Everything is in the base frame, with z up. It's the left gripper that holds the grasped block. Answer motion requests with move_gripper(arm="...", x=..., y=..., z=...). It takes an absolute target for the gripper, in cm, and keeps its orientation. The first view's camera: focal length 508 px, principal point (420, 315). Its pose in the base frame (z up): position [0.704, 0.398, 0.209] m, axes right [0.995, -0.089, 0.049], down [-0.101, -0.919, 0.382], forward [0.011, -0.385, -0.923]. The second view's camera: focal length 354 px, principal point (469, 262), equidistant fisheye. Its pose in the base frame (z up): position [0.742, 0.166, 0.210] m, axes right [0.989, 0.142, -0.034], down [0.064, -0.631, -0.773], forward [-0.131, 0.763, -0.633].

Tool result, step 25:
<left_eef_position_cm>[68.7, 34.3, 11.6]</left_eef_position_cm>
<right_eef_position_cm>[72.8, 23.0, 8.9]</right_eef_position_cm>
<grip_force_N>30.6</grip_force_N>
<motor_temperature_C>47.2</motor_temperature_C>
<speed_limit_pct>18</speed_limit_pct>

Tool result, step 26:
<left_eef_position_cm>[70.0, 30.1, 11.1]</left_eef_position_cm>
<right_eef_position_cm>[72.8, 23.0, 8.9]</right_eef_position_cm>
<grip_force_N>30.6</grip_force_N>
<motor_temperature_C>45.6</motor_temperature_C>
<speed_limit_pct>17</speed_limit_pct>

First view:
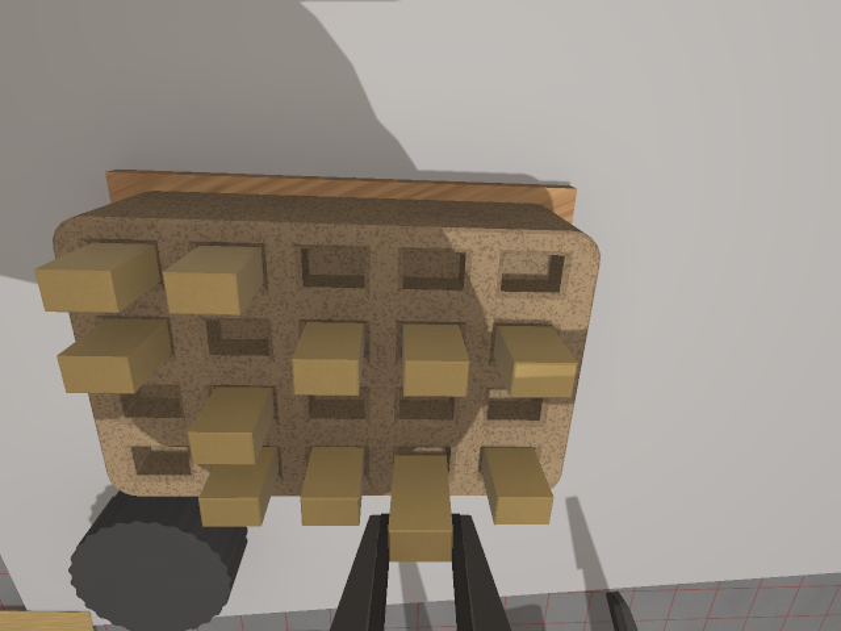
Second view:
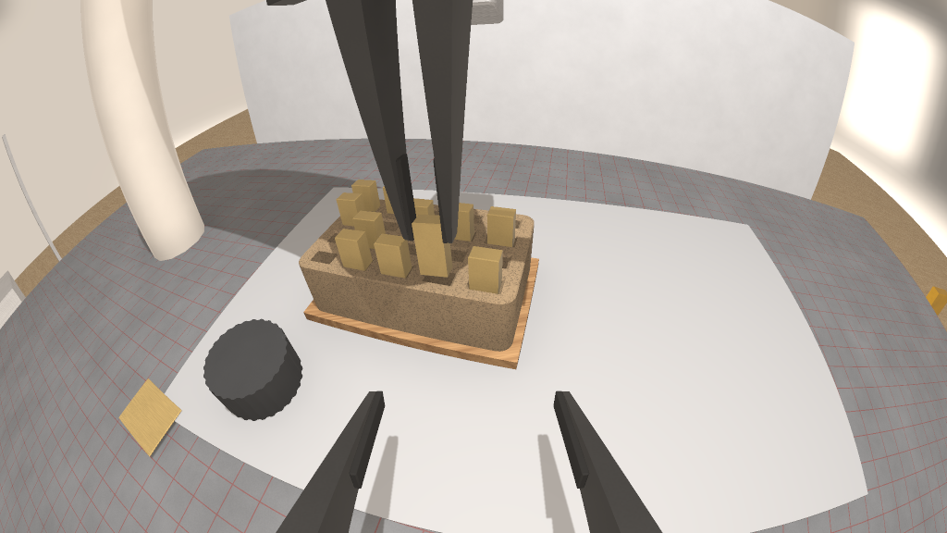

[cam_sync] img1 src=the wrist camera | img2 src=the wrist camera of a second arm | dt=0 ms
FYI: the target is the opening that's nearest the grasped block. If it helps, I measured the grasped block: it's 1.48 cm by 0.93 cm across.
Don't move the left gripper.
move_gripper(arm="left", x=70.0, y=30.1, z=11.1)
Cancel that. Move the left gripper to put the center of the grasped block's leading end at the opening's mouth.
move_gripper(arm="left", x=70.1, y=30.0, z=10.9)
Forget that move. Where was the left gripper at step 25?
[68.7, 34.3, 11.6]
